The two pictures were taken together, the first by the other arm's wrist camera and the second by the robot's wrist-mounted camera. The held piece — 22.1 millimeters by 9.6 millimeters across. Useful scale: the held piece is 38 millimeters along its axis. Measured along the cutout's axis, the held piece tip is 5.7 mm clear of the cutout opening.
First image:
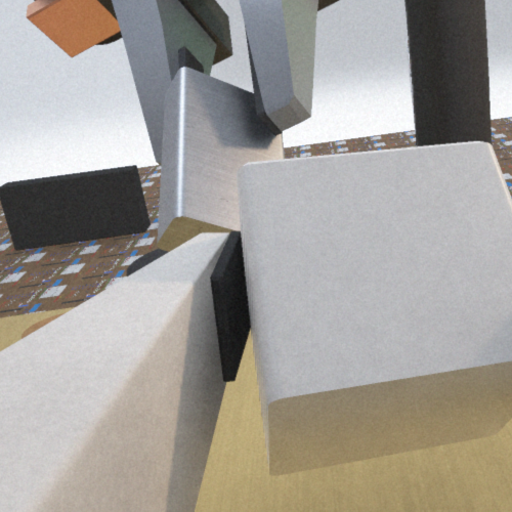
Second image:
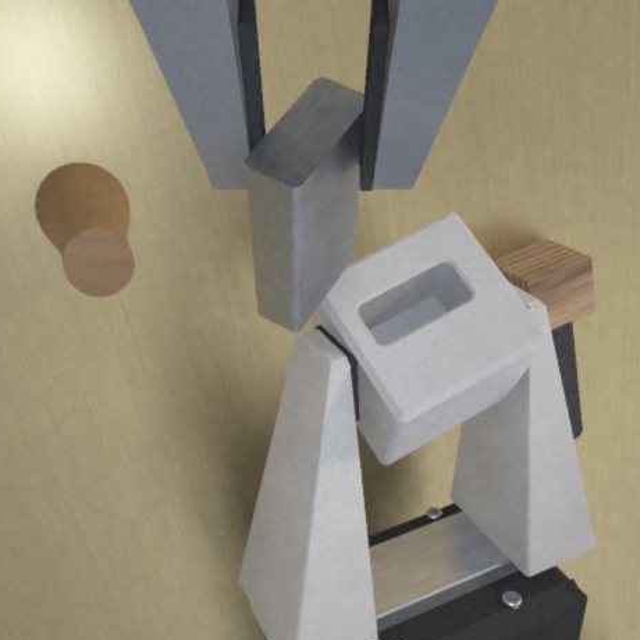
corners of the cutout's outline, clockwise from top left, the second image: (354, 306), (448, 257), (475, 295), (381, 346)
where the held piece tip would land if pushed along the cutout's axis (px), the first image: (230, 276)
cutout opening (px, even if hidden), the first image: (344, 226)
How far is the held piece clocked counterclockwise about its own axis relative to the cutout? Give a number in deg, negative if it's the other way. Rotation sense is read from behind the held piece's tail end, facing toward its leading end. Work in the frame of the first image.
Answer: 29
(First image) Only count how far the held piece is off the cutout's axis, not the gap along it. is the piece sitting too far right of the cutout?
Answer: no
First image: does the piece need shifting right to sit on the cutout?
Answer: yes
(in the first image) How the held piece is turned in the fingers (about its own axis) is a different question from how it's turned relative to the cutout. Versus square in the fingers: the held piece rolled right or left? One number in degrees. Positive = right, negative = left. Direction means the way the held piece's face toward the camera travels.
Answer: -31
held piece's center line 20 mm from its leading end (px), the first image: (225, 163)
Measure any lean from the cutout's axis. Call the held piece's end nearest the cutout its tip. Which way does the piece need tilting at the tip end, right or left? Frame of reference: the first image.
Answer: Right
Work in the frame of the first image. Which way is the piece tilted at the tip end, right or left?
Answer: Left
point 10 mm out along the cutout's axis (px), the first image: (333, 176)
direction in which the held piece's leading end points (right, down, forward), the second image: [-0.02, 0.47, 0.88]
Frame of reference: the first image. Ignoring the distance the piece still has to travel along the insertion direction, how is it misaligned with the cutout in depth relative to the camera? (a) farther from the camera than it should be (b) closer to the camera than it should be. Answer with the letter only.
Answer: a
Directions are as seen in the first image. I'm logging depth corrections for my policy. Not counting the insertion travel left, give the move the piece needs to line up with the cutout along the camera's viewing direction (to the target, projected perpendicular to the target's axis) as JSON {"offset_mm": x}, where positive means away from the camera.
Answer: {"offset_mm": -9.8}
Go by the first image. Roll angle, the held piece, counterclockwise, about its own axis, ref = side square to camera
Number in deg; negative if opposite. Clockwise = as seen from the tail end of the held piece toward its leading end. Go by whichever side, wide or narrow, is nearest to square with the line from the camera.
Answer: 26
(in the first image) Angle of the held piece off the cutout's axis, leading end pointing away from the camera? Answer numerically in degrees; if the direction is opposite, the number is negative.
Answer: -7
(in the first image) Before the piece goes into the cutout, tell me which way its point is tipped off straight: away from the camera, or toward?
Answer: Toward
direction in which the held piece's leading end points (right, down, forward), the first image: [0.14, 0.78, -0.61]
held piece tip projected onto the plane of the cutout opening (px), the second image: (306, 296)
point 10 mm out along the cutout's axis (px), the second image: (422, 276)
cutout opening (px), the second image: (415, 301)
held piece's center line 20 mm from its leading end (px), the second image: (307, 211)
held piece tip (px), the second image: (306, 282)
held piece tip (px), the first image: (227, 247)
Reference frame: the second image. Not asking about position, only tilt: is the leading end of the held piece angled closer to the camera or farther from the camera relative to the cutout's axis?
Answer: closer
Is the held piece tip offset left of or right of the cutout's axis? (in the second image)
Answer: left
